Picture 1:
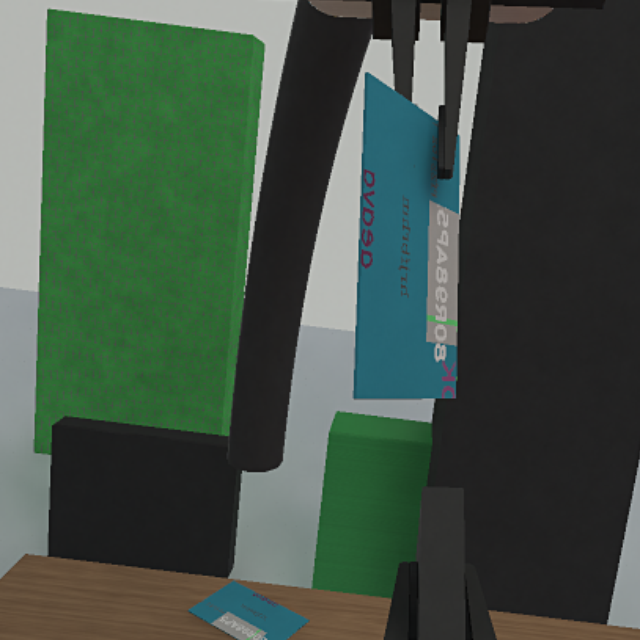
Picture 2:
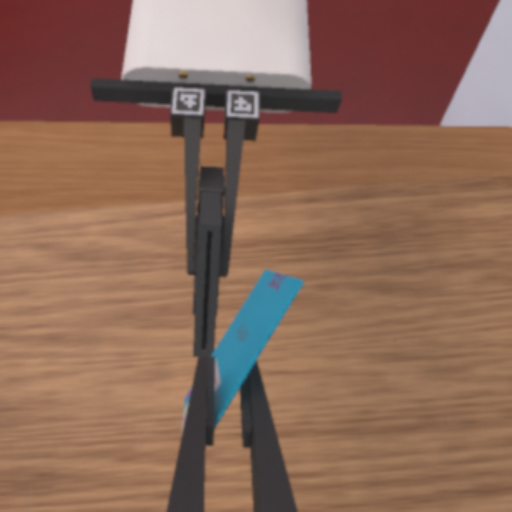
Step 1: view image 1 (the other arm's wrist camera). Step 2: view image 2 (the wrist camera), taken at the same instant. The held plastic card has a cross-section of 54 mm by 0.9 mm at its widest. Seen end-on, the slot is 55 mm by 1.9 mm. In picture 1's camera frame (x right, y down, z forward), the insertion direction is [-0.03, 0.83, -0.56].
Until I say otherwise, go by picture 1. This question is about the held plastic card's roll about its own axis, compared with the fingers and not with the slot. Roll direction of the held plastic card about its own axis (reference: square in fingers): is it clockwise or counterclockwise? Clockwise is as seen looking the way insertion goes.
clockwise

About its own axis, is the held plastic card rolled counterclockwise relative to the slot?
no

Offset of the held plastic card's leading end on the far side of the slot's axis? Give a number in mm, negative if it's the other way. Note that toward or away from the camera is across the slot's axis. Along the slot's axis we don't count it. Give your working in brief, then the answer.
Picture 1: tip at (410, 398), slot at (436, 525)
Picture 2: tip at (226, 332), slot at (206, 292)
Let g be the gap along the axis, d the offset away from picture 1's camera, and s the offset to the right in picture 1
s ≈ -7.8 mm
In picture 1 it looks 33.5 mm out along the axis: 0.97 g - 0.26 d - 0.01 s = 33.5
In picture 2 it looks 14.0 mm out along the axis: 0.49 g + 0.87 d - 0.03 s = 14.0
Solving: g = 33.6 mm, d = -3.1 mm
Final answer: -3.1

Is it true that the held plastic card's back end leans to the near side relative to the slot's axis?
yes
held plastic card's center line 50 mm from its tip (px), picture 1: (414, 225)
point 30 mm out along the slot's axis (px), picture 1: (437, 416)
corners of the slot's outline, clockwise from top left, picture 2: (207, 232), (212, 232), (206, 349), (201, 349)
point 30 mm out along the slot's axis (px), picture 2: (205, 333)
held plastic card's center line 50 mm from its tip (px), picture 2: (234, 354)
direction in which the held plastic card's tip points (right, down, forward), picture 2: [-0.01, 0.23, 0.97]
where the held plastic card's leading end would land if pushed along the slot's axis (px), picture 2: (225, 286)
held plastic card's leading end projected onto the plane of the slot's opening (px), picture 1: (406, 520)

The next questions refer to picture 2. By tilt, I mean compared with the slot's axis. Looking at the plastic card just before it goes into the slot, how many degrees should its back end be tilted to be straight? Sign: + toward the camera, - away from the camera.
-26°

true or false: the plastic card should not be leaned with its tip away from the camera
true

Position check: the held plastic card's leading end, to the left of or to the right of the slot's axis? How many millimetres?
right, 8.0 mm

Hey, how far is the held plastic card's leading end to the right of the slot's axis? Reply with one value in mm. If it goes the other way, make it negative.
+8.0
